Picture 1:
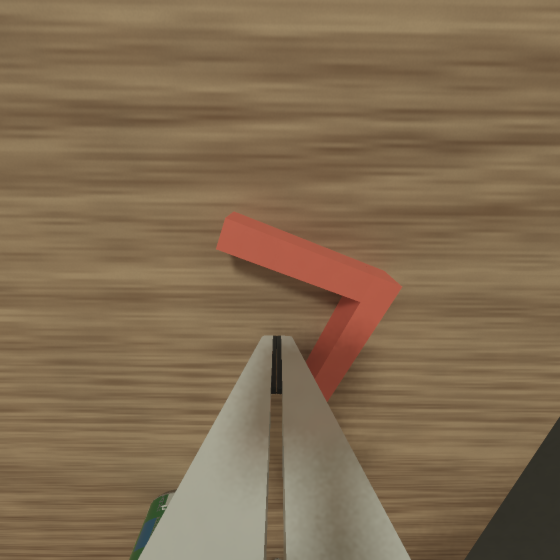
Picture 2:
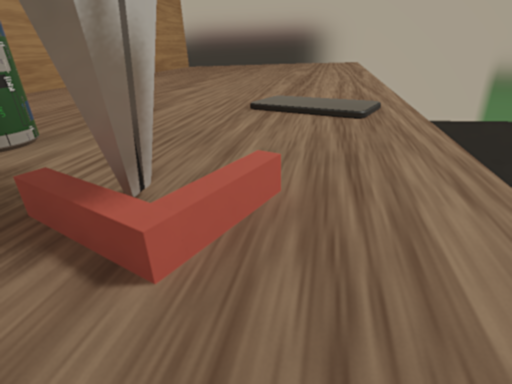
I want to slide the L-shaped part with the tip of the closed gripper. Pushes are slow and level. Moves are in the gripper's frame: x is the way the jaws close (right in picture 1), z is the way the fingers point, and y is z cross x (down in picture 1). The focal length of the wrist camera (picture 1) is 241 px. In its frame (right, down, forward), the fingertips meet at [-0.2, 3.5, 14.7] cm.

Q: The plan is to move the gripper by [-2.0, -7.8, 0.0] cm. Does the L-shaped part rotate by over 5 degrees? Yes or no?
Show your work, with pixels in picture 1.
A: The push goes from [277, 338] to [237, 203].
In picture 1, it goes mostly up.
The center of mass is at [321, 310]. Projected to the push's height, it's at [319, 305].
The push's line passes left of the center of mass.
Pushing up, left of the center of mass, turns it clockwise.
Answer: Yes

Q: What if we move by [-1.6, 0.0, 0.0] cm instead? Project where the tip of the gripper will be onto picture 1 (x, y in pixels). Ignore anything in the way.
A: [251, 337]

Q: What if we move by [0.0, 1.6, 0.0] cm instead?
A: [276, 358]

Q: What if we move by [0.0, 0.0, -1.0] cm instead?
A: [276, 348]

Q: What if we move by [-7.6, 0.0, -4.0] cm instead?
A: [108, 391]

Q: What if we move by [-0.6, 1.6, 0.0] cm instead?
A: [266, 358]

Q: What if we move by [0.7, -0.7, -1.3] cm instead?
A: [290, 341]
